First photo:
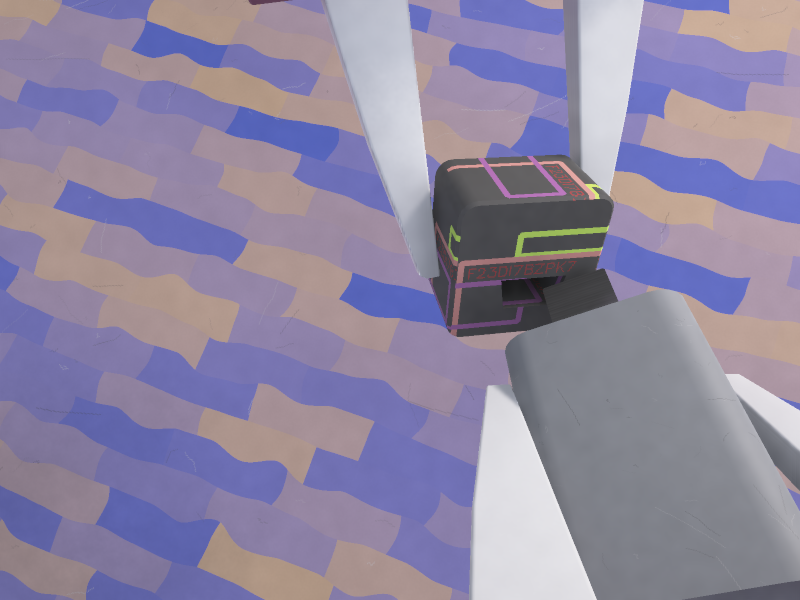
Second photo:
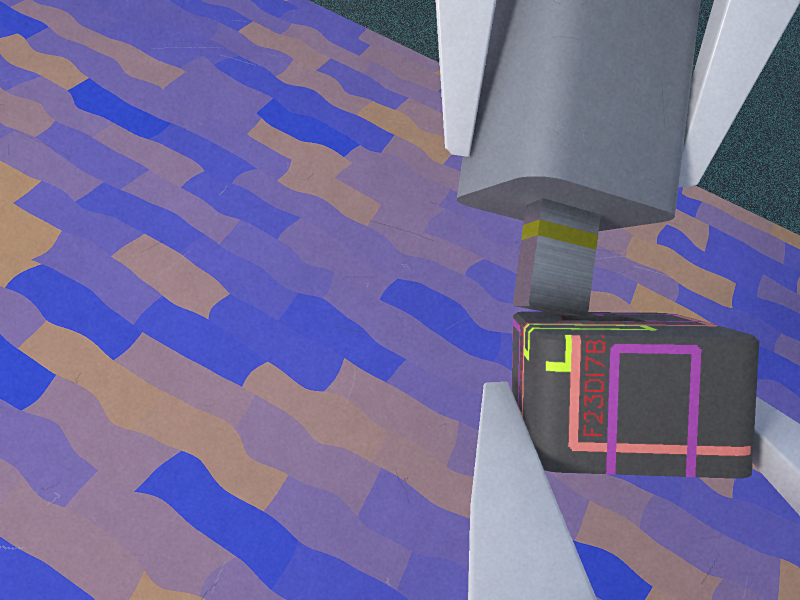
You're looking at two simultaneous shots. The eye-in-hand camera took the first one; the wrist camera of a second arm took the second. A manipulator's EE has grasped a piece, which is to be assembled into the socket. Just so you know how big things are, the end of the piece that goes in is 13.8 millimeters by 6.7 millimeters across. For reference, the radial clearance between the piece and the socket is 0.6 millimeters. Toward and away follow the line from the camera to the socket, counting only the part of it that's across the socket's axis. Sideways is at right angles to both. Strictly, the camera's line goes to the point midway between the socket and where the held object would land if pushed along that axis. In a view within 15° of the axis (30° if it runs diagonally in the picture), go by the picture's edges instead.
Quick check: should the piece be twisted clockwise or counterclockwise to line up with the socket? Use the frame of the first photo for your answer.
clockwise
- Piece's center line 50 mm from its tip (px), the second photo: [580, 55]
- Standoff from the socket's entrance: 1.5 mm
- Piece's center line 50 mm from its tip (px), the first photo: [654, 503]
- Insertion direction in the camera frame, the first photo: [-0.17, -0.60, 0.78]
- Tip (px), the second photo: [547, 310]
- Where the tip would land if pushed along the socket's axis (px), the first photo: [573, 283]
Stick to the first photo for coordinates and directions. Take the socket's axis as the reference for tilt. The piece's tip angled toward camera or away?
toward
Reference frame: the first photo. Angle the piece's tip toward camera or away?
away
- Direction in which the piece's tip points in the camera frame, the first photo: [-0.04, -0.72, 0.70]
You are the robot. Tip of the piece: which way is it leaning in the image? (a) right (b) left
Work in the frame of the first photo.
a
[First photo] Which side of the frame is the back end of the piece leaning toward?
Left
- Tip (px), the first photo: [575, 287]
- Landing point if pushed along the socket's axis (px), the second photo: [546, 318]
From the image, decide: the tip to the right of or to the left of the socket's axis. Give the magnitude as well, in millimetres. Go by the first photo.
Right, 8.8 mm
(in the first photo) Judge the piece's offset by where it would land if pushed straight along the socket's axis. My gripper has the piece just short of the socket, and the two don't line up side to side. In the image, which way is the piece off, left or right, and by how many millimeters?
Right, 8.8 mm
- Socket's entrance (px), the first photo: [531, 292]
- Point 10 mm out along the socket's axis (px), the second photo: [599, 265]
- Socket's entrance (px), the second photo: [598, 318]
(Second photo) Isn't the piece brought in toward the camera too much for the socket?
Yes
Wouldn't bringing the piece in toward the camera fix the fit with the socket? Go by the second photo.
No
